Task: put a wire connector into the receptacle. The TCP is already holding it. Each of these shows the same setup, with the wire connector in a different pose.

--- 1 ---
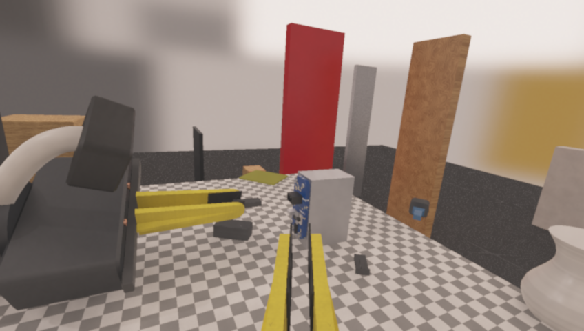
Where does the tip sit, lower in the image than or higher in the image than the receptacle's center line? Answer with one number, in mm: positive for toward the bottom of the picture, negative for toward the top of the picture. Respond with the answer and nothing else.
-0.1
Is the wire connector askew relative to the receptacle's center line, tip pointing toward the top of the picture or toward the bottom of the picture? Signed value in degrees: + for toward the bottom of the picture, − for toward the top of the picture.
0

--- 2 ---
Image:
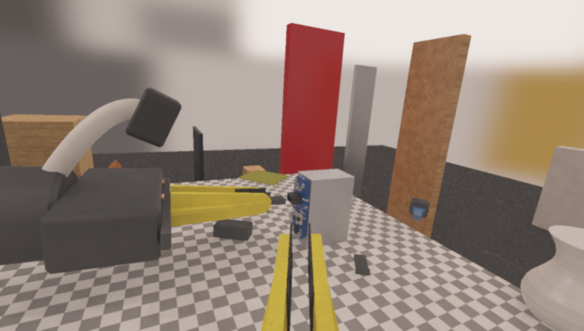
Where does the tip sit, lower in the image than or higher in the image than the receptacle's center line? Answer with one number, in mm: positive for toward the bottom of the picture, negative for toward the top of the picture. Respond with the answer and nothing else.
+0.7
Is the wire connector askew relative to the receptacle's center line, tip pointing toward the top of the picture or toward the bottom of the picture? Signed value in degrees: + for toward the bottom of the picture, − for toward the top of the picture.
+3

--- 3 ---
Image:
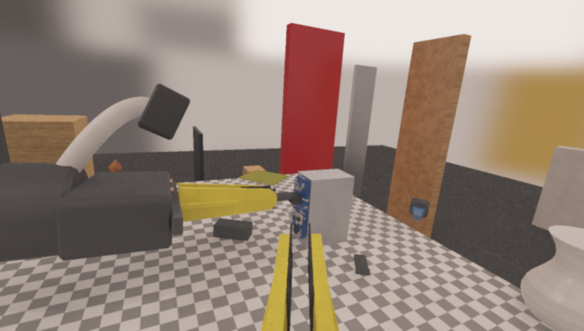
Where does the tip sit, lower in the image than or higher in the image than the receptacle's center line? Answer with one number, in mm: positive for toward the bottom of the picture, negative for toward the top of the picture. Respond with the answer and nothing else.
-3.2
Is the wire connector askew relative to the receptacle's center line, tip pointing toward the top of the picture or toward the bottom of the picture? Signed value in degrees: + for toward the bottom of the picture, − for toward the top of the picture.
-3

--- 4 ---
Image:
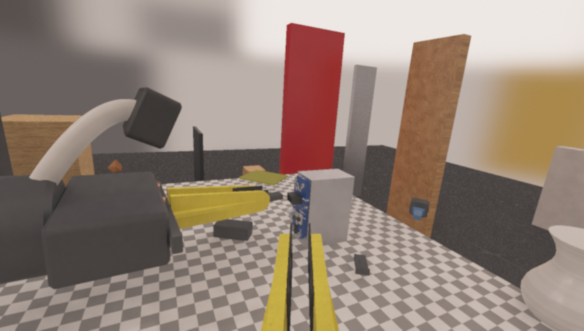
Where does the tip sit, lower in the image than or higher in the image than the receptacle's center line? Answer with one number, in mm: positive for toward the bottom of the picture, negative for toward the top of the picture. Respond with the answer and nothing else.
-4.1
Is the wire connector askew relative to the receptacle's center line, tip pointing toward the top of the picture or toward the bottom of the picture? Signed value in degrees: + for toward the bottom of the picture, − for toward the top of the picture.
-4

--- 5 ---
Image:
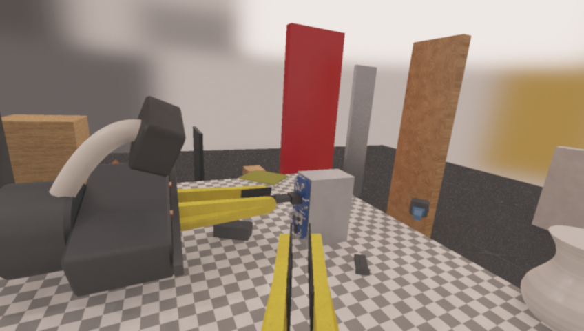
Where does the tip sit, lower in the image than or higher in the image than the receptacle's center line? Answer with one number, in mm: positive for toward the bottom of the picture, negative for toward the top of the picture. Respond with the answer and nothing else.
-1.0
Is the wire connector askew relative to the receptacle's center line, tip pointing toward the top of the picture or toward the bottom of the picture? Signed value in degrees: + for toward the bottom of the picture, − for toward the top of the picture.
-1

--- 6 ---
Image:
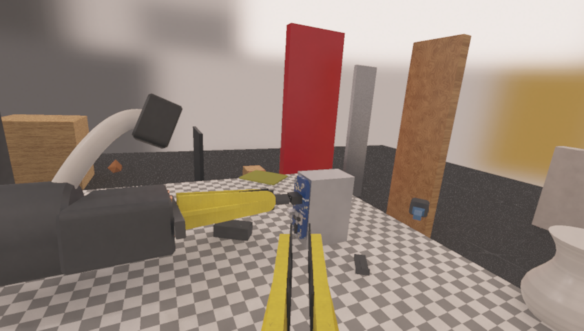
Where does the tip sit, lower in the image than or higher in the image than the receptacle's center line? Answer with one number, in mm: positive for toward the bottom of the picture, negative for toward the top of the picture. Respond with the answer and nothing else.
+0.1
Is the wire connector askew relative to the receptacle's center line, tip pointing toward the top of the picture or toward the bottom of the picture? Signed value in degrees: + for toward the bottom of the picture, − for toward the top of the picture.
+2

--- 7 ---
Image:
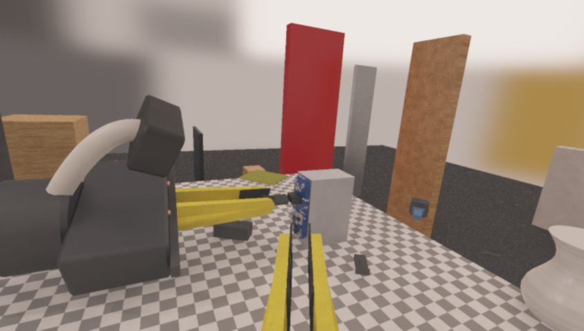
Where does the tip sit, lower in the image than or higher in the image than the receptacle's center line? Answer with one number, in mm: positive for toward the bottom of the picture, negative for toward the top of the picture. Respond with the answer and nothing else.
+0.1
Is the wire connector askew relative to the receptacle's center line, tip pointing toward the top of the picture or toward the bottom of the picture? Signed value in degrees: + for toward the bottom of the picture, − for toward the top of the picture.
0
